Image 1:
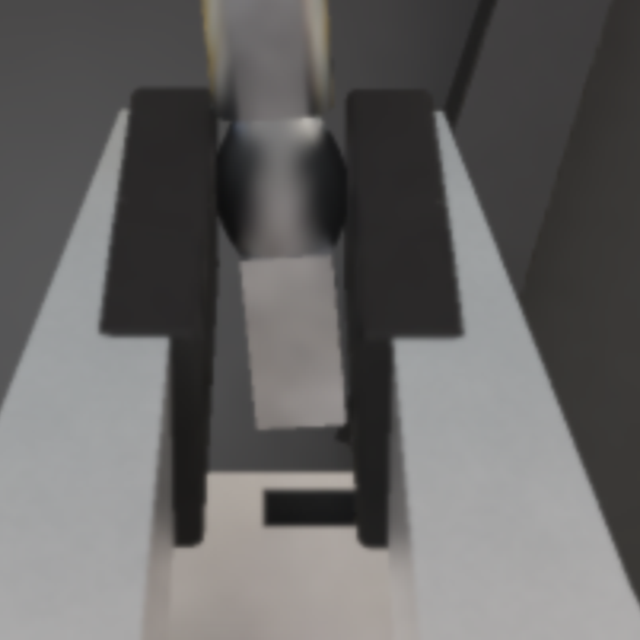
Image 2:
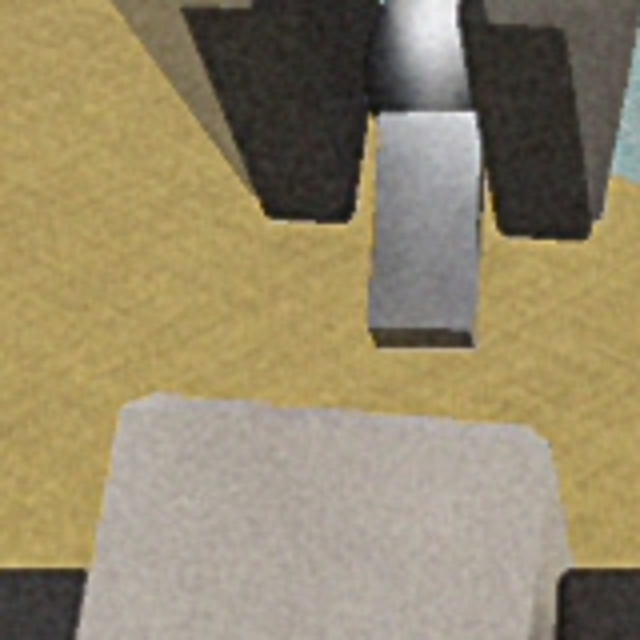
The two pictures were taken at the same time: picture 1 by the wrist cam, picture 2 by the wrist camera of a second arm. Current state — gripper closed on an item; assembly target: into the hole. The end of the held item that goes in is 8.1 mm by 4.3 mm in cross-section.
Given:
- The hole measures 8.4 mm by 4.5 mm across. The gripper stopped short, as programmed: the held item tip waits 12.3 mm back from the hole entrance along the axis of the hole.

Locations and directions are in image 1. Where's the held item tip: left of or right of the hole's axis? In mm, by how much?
left, 0.9 mm
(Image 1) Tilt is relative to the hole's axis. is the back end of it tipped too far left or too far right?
left
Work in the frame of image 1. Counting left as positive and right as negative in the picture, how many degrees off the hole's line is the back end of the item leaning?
5°
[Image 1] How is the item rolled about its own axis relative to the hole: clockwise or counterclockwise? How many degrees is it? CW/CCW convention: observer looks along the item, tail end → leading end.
0 degrees
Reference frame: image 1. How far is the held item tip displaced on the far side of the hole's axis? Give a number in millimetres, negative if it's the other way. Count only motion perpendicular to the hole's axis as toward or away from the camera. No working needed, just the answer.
-1.6
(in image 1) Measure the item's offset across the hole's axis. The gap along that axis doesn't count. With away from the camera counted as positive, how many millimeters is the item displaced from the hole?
-1.6 mm
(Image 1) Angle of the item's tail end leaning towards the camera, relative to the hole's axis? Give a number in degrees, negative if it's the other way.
0
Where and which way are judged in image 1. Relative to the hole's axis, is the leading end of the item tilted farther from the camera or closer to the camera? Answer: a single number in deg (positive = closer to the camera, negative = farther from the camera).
0
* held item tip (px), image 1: (301, 412)
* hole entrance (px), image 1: (310, 507)
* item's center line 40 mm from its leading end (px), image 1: (266, 26)
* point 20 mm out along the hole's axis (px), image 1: (311, 331)
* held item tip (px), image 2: (421, 338)
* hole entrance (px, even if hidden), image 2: (415, 498)
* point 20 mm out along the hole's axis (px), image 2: (448, 255)
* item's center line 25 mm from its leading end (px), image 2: (437, 49)
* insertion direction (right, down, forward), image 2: [-0.14, 0.92, -0.36]
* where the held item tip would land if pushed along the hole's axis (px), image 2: (401, 490)
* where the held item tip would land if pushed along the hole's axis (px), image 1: (300, 519)
